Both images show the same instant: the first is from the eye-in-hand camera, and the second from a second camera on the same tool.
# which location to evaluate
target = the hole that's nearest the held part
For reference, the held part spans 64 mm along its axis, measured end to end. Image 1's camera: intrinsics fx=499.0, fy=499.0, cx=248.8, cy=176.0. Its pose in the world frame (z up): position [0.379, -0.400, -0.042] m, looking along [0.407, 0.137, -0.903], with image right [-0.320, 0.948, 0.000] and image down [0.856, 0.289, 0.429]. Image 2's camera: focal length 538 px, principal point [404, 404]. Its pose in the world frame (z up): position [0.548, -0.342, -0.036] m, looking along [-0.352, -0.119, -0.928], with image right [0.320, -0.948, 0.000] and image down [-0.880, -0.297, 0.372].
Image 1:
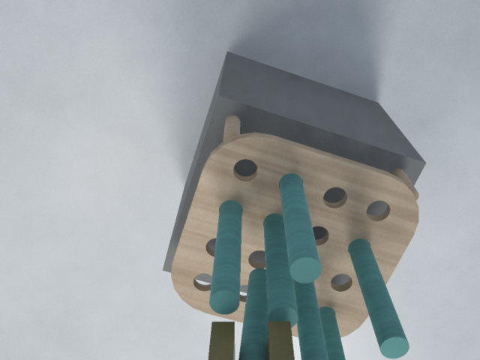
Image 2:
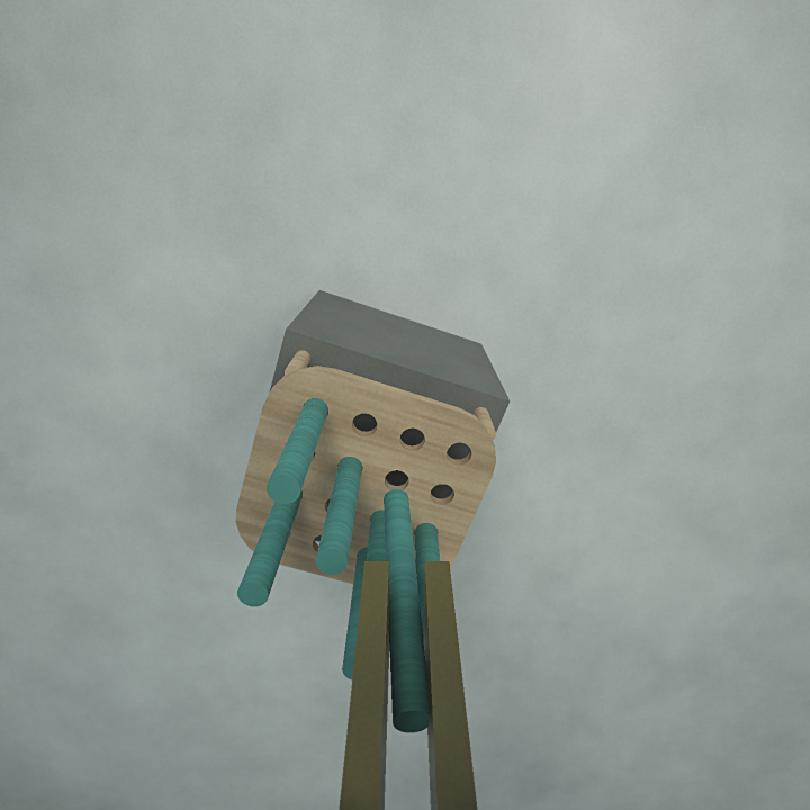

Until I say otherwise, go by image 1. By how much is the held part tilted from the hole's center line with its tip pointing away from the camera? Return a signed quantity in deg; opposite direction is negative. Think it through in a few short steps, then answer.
If it were straight, the held part would be seen about 37° from end-on
It's seen about 29° from end-on
Its back end leans 37 - 29 = 8° towards the camera, so its tip points away from the camera
=> 8
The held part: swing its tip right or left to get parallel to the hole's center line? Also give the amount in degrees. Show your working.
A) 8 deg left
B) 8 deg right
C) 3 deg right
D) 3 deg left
Tip at [260, 278]
30 mm back along its center line: [255, 335]
If it were straight, that would be at [262, 348]
The difference has a component of 6.4 px left
At about 3.86 px/mm, that's 6.4 / 3.86 = 1.7 mm
Its back end leans asin(1.7 / 30) = 3° that way, so its tip points right
=> D
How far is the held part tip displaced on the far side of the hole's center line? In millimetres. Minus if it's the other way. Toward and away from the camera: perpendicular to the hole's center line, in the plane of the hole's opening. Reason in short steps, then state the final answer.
Image 1: tip at [260, 278], hole at [259, 259]
Image 2: tip at [396, 498], hole at [396, 481]
Let g be the gap along the axis, d the offset away from image 1's camera, and s the offset to the right in image 1
s ≈ 0.0 mm
In image 1 it looks 5.8 mm out along the axis: 0.57 g + 0.82 d = 5.8
In image 2 it looks 5.1 mm out along the axis: 0.5 g - 0.87 d + 0.06 s = 5.1
Solving: g = 10.2 mm, d = 0.0 mm
=> 0.0
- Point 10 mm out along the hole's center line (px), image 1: [260, 278]
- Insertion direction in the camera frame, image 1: [0.00, -0.43, 0.90]
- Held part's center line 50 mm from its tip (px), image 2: [407, 655]
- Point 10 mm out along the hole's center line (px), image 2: [396, 498]
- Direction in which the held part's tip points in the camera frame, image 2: [-0.06, -0.50, 0.87]
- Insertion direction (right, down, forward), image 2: [0.00, -0.37, 0.93]
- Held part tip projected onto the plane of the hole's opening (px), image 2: [396, 481]
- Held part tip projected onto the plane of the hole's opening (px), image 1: [259, 259]
